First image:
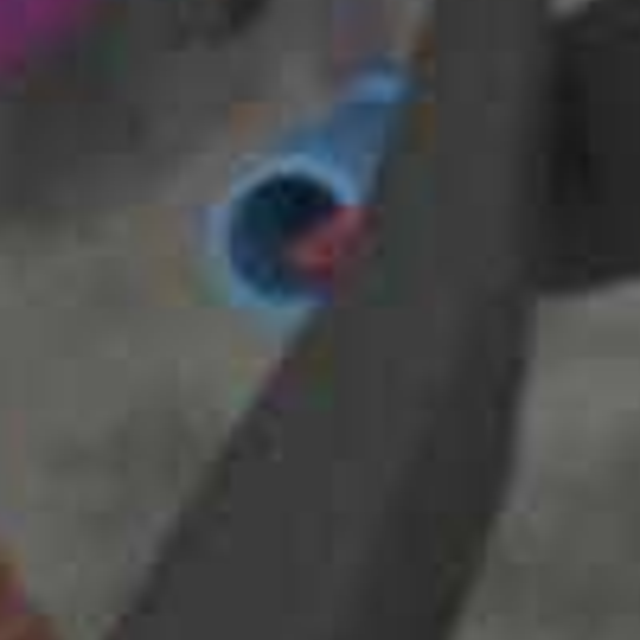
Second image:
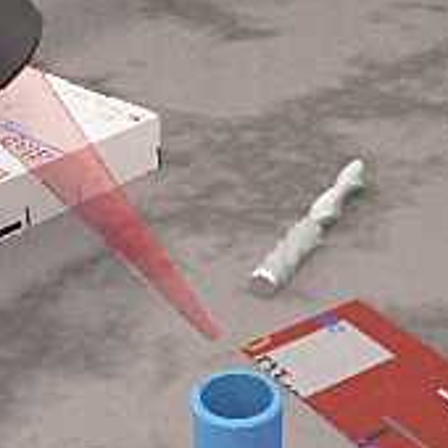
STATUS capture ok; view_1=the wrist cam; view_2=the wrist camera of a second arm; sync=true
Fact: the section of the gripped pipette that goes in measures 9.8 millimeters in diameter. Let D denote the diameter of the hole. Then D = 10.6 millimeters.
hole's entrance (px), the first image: (287, 237)
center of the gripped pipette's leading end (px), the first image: (303, 253)
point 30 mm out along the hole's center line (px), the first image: (214, 298)
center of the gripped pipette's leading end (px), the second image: (213, 336)
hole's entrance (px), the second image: (236, 395)
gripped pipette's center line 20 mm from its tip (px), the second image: (135, 244)
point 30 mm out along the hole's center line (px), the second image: (234, 211)
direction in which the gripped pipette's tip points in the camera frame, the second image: [0.49, 0.61, 0.62]
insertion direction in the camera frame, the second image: [0.03, 0.84, 0.54]
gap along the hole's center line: 1.1 cm
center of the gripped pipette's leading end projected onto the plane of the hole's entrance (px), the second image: (215, 396)
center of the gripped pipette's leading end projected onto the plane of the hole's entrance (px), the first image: (324, 233)
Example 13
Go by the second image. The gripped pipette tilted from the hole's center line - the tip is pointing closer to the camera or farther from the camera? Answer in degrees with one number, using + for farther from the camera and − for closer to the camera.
+13
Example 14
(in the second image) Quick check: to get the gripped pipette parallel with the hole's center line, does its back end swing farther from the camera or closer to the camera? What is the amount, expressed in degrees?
13 degrees farther
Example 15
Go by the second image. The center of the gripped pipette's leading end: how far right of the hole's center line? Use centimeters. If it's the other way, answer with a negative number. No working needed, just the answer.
-0.3
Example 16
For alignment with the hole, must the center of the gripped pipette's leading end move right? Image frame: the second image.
yes
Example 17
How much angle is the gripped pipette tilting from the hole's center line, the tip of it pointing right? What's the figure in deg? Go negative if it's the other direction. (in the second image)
+28
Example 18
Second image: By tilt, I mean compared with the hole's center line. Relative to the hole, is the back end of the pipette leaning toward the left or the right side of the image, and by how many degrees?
Toward the left side, 28 degrees
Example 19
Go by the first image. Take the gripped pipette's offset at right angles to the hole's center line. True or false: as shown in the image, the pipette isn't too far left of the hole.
True
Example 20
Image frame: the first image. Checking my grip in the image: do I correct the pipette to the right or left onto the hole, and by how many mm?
Left, 3 mm
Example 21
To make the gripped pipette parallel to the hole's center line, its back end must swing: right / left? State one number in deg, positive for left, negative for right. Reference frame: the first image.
+27
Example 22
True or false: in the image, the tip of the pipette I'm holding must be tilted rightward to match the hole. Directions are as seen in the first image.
True
